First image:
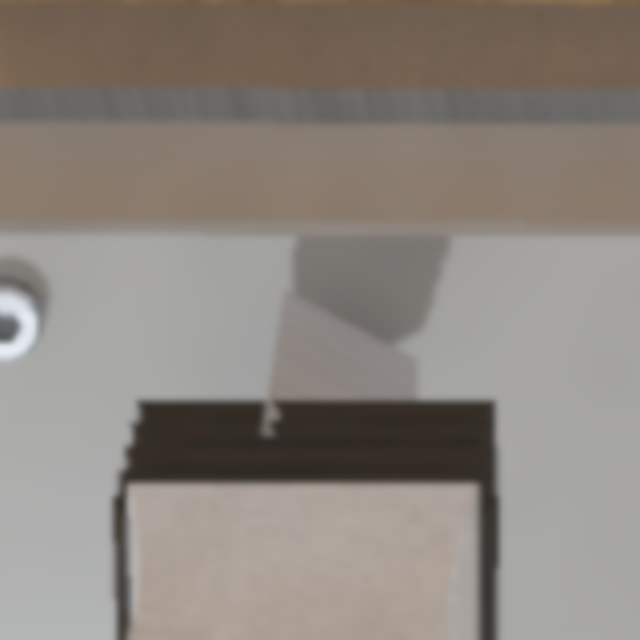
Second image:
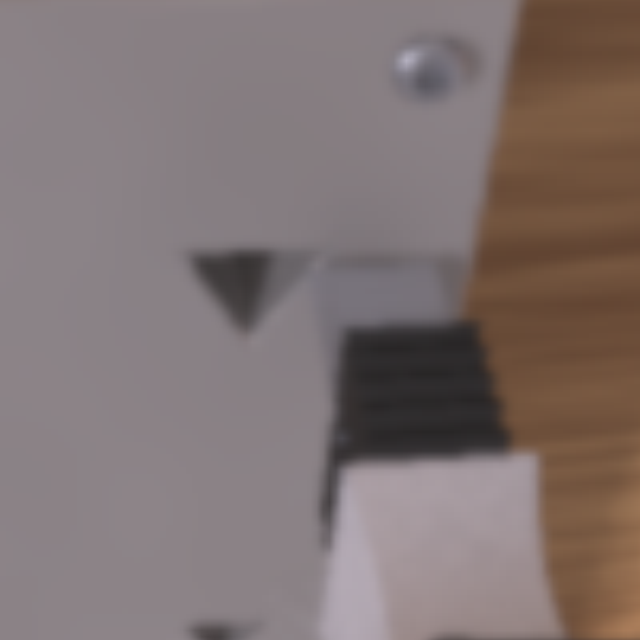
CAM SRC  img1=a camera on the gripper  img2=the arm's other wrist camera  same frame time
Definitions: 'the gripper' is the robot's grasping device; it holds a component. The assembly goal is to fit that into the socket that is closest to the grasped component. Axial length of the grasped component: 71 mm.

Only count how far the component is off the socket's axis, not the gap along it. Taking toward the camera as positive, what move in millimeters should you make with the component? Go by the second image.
1.6 mm

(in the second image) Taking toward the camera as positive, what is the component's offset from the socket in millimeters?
-1.6 mm

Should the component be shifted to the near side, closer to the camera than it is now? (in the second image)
Yes

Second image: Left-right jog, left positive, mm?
7.4 mm

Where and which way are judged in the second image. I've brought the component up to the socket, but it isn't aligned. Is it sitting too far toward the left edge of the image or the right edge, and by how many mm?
The right edge, 7.4 mm

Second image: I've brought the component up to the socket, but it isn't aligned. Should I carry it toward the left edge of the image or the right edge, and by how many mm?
The left edge, 7.4 mm
